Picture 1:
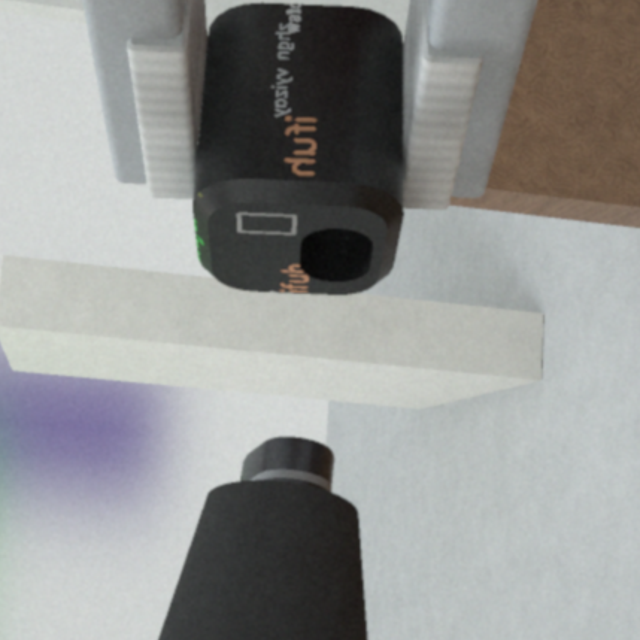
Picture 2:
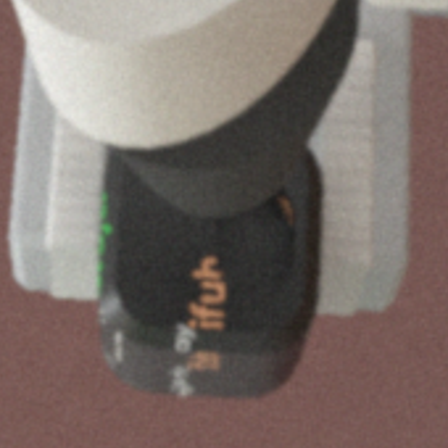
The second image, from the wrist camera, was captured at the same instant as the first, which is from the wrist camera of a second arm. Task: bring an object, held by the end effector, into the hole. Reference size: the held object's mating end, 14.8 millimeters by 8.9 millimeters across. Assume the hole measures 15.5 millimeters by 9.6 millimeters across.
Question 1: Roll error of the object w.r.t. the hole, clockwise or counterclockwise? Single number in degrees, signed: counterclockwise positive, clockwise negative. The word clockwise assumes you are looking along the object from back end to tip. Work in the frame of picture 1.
-23
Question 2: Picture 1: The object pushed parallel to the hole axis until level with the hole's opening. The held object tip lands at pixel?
(297, 248)
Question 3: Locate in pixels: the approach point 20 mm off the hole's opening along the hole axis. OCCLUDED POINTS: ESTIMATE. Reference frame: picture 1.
(332, 396)
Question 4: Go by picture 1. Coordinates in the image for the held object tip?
(288, 455)
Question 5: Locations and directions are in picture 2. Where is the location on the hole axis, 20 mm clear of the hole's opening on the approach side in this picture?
(265, 190)
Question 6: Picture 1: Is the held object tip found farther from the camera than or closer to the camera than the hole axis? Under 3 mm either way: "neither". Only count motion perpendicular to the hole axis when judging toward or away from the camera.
neither
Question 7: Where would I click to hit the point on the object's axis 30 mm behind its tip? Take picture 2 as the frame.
(210, 47)
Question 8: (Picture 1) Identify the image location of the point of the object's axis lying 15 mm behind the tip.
(272, 577)
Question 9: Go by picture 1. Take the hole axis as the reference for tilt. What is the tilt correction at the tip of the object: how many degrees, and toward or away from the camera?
2° toward the camera
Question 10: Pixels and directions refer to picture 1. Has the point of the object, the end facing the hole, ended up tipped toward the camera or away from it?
Away from it
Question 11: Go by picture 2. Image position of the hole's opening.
(255, 237)
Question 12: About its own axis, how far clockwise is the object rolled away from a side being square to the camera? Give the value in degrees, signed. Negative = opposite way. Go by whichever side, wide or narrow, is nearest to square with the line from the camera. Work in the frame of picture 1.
21
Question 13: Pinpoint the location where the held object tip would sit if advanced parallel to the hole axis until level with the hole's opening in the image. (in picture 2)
(213, 222)
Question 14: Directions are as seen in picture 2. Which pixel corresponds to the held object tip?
(223, 150)
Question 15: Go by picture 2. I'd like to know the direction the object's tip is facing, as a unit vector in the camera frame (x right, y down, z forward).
[0.08, 0.35, 0.93]
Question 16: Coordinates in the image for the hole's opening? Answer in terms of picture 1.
(335, 256)
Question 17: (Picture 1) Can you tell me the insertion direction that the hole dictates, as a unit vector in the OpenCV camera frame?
[0.05, -0.89, 0.46]
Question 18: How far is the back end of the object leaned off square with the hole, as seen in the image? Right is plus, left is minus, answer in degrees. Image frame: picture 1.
-5°
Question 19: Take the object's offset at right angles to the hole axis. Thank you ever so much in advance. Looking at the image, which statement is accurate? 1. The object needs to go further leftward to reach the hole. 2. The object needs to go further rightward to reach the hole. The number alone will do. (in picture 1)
2
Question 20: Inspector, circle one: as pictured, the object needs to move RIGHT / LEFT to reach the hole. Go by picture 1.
Right
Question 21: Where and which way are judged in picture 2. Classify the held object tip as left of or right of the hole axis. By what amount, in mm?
left, 5.3 mm
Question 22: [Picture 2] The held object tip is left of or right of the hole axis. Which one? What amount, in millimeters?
left, 5.3 mm
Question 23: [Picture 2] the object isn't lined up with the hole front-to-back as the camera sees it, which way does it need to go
forward, toward the camera
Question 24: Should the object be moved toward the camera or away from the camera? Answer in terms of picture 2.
toward the camera
